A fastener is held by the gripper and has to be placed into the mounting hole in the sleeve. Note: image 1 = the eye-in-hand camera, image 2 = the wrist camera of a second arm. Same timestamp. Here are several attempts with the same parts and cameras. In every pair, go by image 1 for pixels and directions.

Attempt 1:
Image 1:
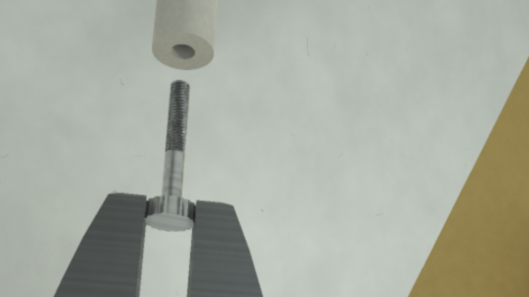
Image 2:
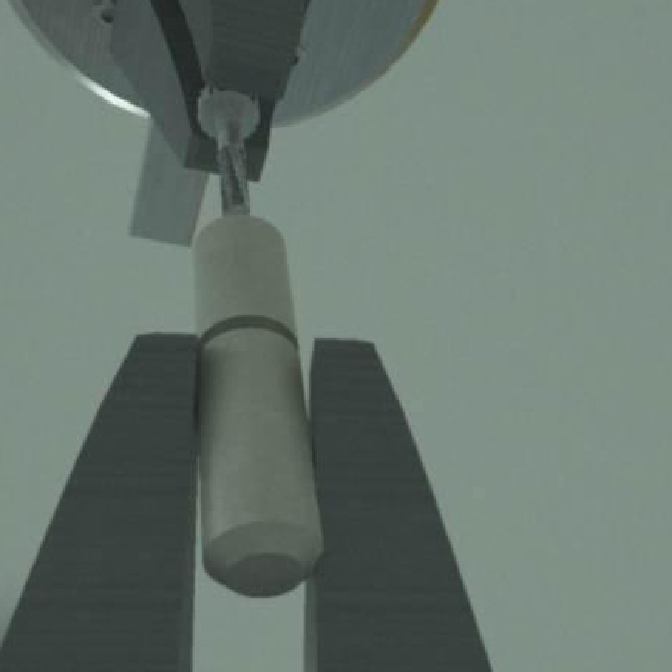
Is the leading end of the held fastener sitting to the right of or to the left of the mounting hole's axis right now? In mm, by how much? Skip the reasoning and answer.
0.0 mm
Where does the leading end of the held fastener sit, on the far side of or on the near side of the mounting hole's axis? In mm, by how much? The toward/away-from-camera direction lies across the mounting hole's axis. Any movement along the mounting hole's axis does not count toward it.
0.0 mm
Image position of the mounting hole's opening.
(182, 51)

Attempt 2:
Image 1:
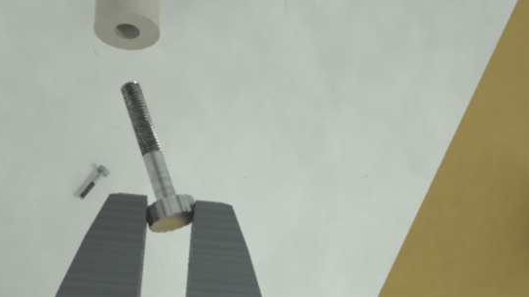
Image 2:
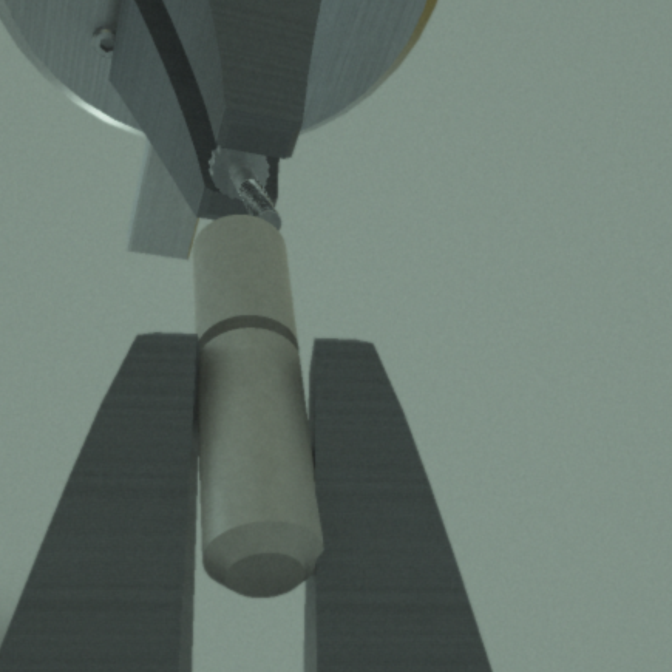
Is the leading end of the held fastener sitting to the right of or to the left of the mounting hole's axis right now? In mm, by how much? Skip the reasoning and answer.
0.8 mm right
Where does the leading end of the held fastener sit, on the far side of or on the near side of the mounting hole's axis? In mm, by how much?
3.6 mm to the far side
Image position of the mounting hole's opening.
(127, 31)

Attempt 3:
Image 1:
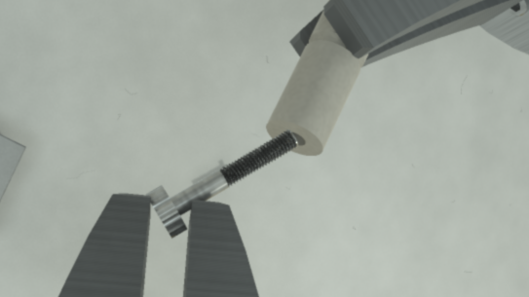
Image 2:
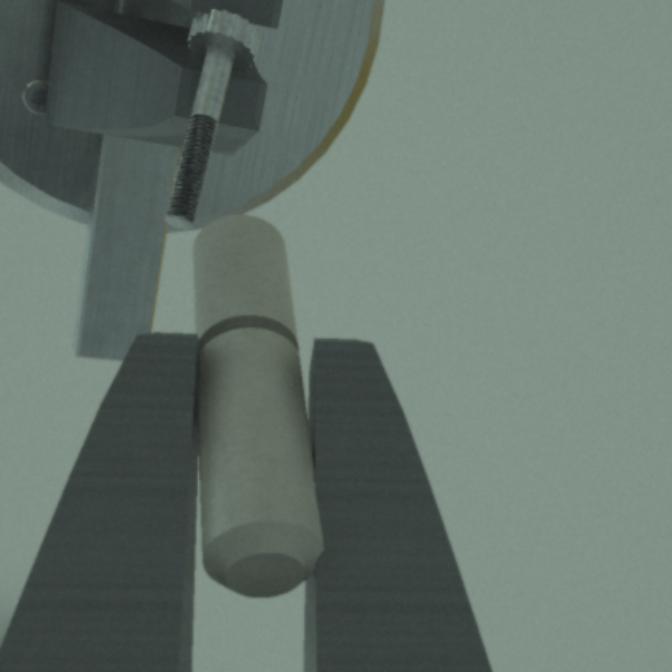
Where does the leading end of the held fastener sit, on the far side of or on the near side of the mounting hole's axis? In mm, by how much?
6.2 mm to the near side
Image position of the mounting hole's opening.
(294, 138)

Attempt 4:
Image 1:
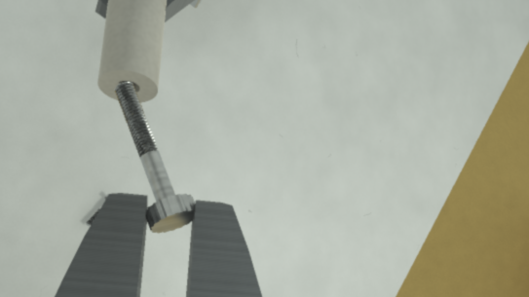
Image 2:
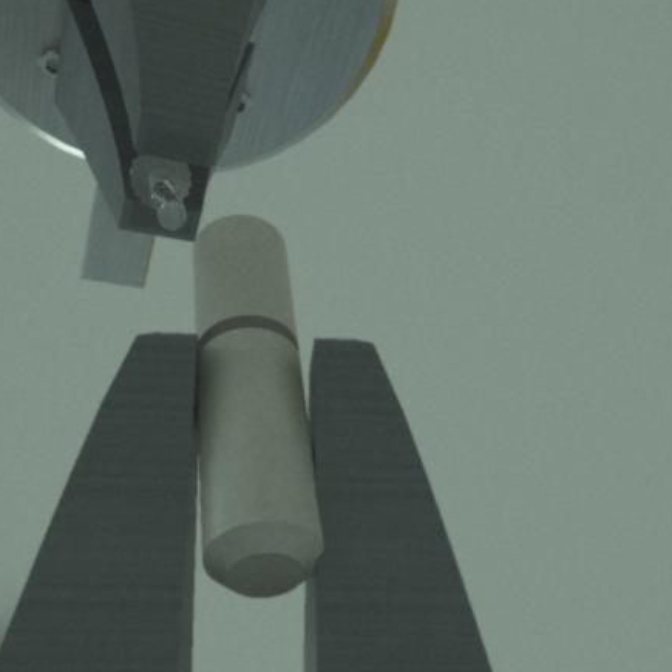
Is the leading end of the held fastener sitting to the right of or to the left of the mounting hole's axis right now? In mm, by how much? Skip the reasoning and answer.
0.6 mm left
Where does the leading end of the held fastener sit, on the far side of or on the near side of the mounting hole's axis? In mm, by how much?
6.8 mm to the near side
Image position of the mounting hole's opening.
(127, 87)

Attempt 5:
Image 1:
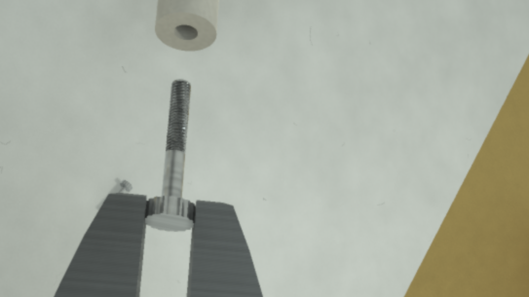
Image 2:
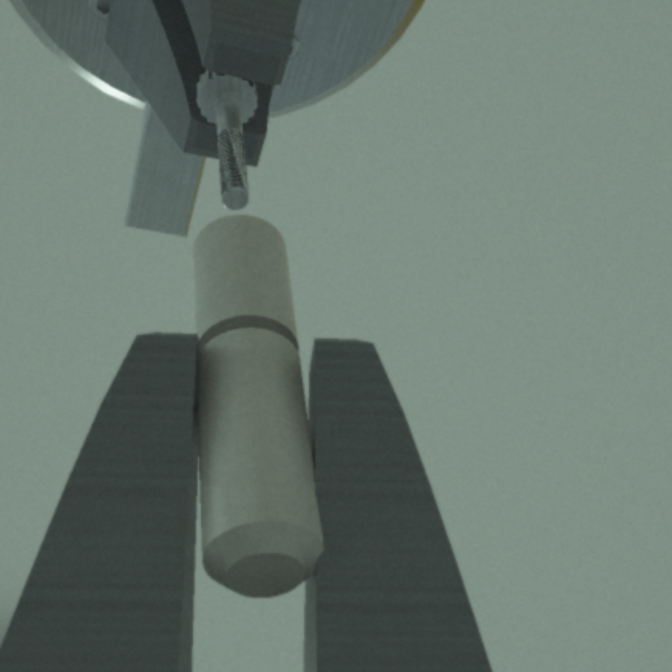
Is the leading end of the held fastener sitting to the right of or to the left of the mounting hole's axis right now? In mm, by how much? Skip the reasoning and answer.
0.0 mm
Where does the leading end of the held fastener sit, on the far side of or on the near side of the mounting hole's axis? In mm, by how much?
0.0 mm
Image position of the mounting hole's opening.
(185, 32)
